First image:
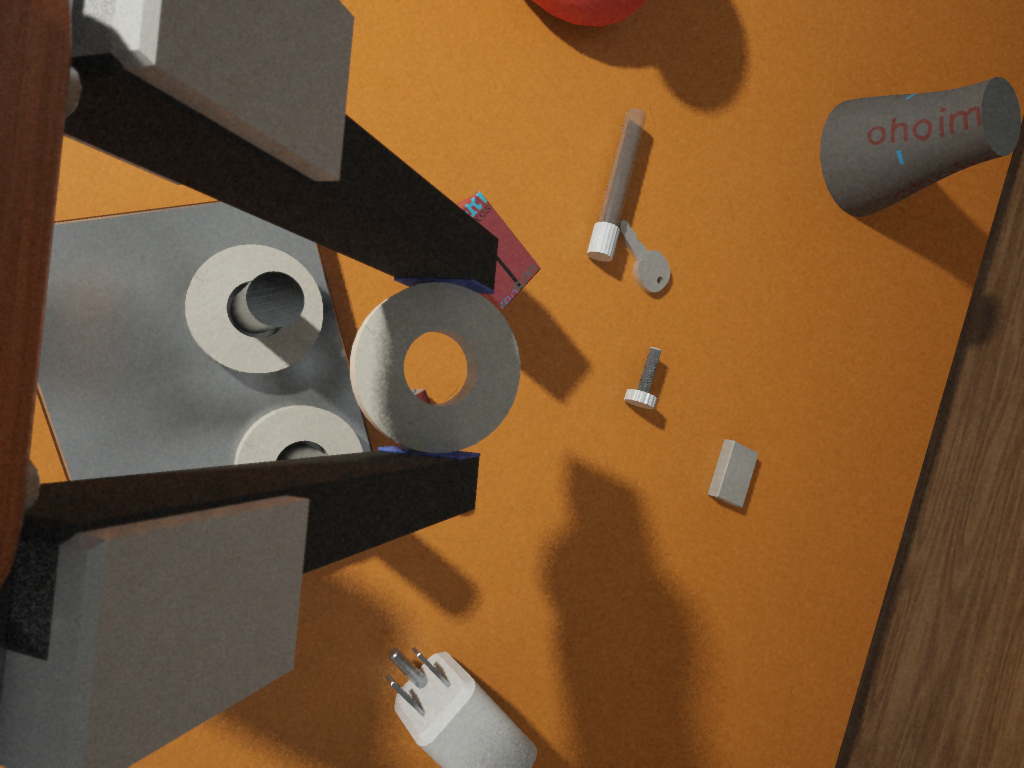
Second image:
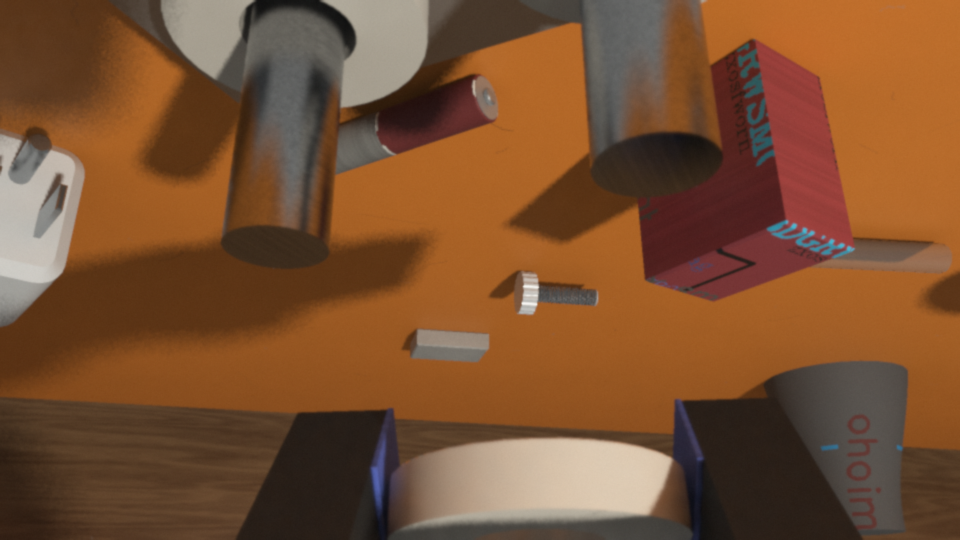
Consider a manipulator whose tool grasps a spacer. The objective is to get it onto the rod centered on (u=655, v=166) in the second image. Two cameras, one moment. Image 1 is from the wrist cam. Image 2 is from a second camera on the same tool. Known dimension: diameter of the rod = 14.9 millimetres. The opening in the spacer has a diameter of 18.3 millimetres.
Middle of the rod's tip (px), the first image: (275, 299)
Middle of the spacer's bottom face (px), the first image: (432, 368)
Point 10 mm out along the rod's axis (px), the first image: (282, 295)
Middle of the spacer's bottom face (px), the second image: (535, 481)
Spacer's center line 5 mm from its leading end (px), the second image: (537, 517)
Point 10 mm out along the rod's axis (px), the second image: (664, 246)
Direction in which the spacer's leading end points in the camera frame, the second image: [-0.01, -0.87, 0.49]
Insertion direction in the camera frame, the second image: [0.00, -0.92, 0.39]
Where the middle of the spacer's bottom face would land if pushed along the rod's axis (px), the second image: (529, 282)
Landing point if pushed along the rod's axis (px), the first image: (394, 367)
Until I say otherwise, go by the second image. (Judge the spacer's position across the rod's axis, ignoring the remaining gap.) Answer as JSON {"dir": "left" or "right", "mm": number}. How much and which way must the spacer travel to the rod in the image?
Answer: {"dir": "right", "mm": 17.4}
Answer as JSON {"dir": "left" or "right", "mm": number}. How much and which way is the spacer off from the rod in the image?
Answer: {"dir": "left", "mm": 17.4}
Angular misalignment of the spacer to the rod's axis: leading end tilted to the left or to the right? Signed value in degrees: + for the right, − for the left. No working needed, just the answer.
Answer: -1
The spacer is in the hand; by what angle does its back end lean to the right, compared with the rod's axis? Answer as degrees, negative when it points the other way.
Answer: 1
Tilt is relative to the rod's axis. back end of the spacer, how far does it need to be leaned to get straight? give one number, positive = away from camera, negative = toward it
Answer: +7°
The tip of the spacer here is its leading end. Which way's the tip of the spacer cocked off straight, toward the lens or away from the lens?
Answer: Away
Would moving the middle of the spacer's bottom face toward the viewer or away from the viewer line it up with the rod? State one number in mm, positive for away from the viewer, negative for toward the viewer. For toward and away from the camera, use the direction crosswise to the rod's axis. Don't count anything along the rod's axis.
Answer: -33.2
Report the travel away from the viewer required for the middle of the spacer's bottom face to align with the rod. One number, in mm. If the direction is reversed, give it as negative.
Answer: -33.2
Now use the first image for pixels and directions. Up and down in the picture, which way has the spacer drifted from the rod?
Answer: Down
